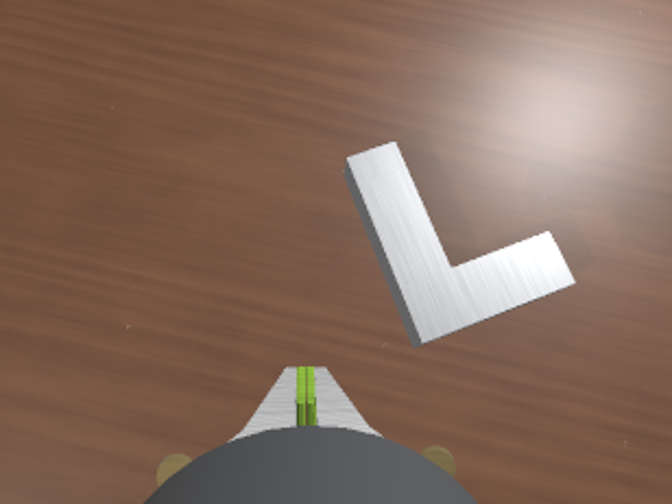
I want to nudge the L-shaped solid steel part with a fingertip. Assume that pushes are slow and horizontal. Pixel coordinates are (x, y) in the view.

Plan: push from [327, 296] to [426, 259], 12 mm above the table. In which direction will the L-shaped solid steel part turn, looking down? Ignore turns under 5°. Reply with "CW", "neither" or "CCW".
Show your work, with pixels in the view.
In the view, it goes mostly right.
The center of mass is at [439, 256].
The push's line passes through the center of mass.
Pushing right, through the center of mass, slides it with almost no turn.
Answer: neither
